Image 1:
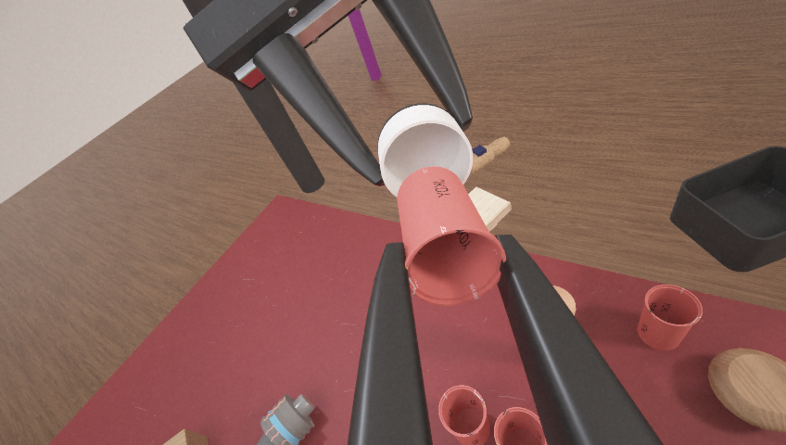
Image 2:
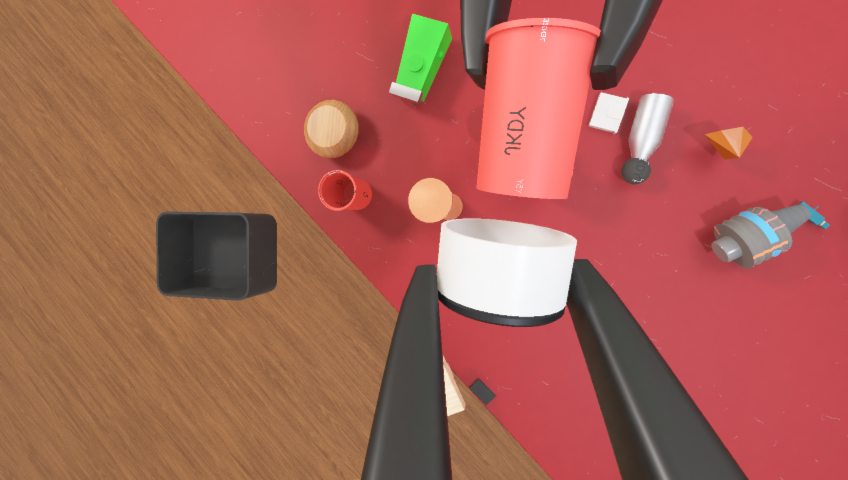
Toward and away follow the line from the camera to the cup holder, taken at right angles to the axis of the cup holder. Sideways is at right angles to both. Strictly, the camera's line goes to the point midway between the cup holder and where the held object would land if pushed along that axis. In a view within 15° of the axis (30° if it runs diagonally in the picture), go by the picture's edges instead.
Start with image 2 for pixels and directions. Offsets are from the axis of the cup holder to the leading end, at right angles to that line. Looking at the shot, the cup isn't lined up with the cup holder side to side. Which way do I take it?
Left
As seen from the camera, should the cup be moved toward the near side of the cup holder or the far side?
near
